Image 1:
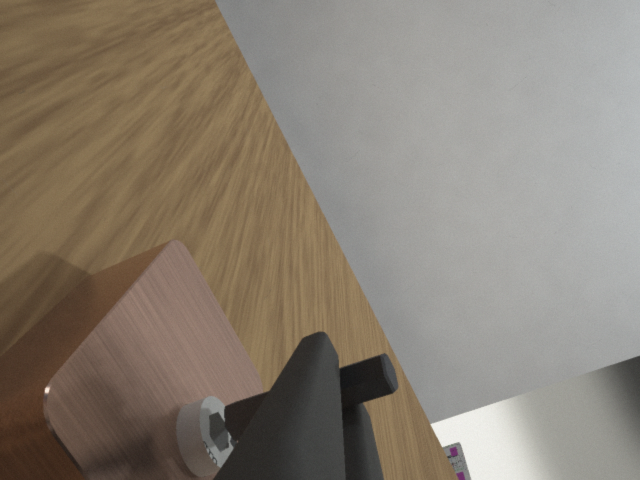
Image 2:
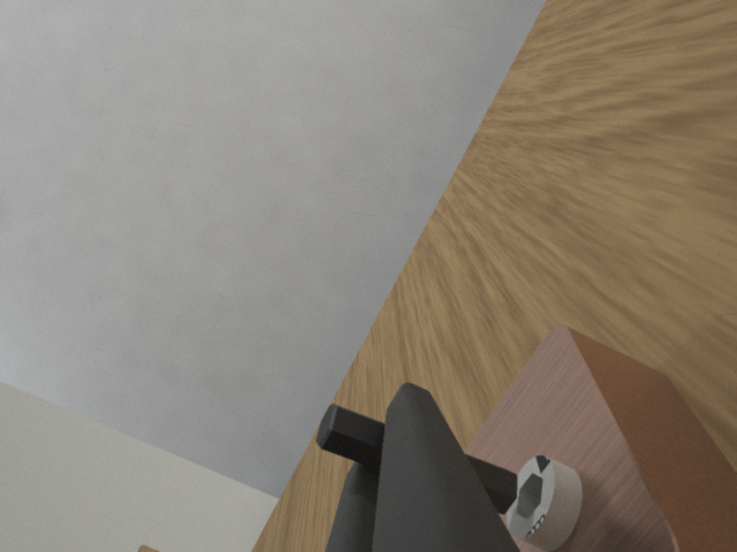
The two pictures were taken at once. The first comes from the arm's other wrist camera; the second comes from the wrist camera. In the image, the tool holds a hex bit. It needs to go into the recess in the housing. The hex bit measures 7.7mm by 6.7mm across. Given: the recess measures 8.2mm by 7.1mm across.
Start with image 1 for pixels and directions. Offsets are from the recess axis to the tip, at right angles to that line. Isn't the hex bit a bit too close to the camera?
Yes

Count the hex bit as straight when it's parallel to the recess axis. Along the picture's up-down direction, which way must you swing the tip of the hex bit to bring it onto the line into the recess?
Downward

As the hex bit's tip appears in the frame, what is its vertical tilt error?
Tip tilted up

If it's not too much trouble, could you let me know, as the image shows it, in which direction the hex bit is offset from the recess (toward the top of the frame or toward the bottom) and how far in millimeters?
Toward the top of the frame, 1 mm

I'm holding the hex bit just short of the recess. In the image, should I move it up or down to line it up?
down

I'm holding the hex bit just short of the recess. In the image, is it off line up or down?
up

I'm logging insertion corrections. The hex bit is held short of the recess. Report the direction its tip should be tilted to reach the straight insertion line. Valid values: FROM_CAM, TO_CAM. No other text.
TO_CAM

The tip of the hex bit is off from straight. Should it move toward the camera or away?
toward
